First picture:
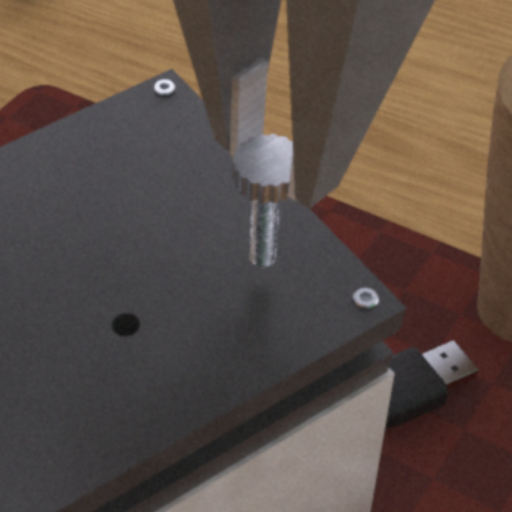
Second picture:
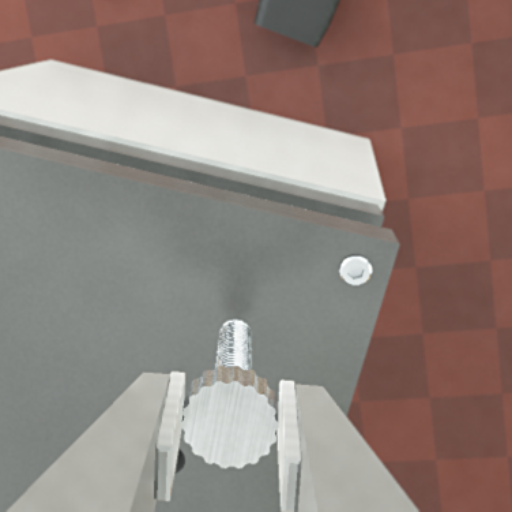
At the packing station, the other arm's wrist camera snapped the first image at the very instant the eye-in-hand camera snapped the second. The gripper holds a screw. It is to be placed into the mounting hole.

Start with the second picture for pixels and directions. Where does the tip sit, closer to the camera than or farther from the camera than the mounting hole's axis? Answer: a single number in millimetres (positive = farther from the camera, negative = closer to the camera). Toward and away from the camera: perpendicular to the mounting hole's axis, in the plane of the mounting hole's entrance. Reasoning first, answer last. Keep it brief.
The second picture: tip at (235, 334), mounting hole at (169, 459)
The first picture: tip at (262, 258), mounting hole at (125, 324)
Let g be the gap along the axis, d the offset away from the second picture's camera, and s the offset to the right in the second picture
s ≈ 7.9 mm
In the second picture it looks -19.8 mm out along the axis: 0.55 g + 0.83 d - 0.04 s = -19.8
In the first picture it looks 9.4 mm out along the axis: 0.58 g - 0.43 d - 0.7 s = 9.4
Solving: g = 5.6 mm, d = -27.2 mm
Answer: -27.2
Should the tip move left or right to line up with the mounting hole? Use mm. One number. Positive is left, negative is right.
7.9
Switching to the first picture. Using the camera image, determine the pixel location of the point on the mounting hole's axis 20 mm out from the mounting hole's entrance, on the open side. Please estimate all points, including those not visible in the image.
(117, 257)
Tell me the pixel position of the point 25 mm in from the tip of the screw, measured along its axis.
(268, 164)
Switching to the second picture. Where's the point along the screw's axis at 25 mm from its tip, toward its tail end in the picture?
(229, 420)
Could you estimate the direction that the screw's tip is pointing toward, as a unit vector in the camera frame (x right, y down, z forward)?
[0.10, -0.25, 0.96]
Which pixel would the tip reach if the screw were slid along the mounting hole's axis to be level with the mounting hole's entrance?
(236, 319)
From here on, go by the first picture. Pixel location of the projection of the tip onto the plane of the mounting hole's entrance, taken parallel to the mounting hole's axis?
(261, 276)
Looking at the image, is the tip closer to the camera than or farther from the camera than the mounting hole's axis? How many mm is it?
farther, 10.8 mm
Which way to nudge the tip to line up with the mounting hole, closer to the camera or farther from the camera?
closer
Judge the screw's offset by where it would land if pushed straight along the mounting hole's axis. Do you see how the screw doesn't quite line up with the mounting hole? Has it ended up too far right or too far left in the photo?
It's ended up too far right.
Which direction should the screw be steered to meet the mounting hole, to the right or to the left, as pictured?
It should be steered to the left.
